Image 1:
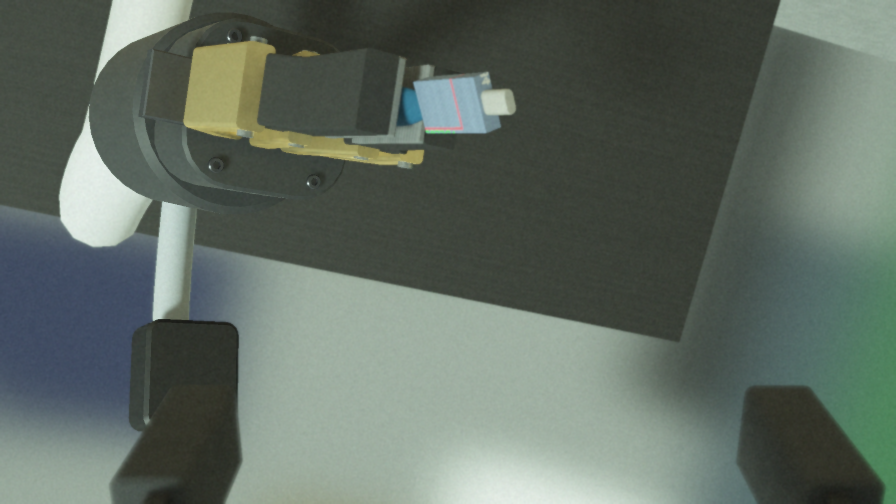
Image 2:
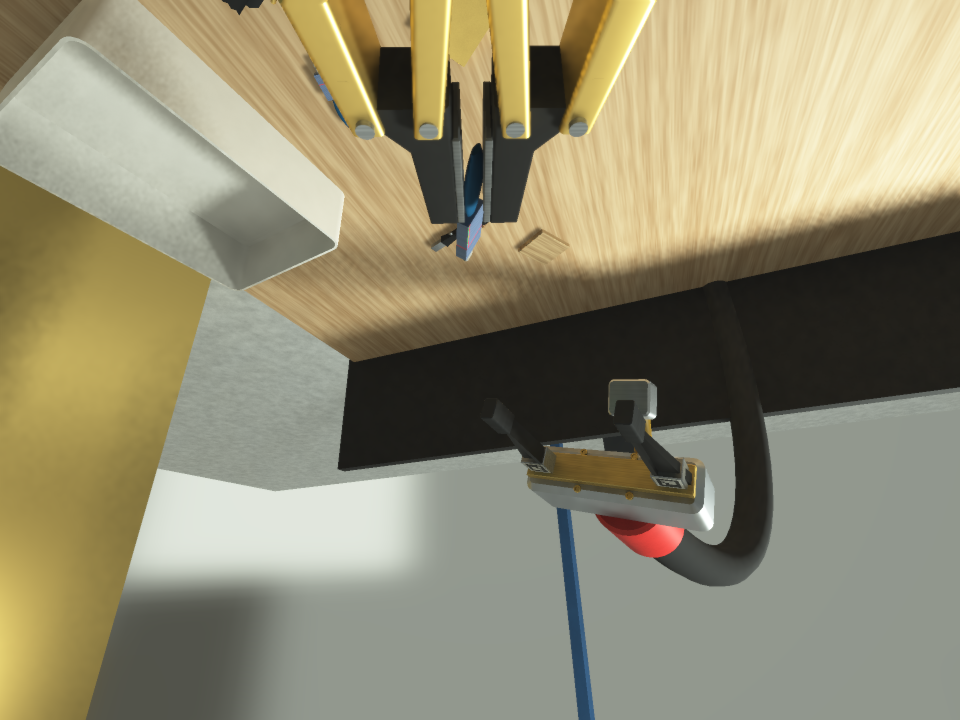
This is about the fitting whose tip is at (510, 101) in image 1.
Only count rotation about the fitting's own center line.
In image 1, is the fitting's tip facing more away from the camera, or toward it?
Toward
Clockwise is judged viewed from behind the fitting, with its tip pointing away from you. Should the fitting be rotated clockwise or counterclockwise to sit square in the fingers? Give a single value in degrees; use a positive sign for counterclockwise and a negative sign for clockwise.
28.2
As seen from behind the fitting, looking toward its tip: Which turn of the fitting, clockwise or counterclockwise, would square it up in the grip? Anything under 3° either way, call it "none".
Counterclockwise
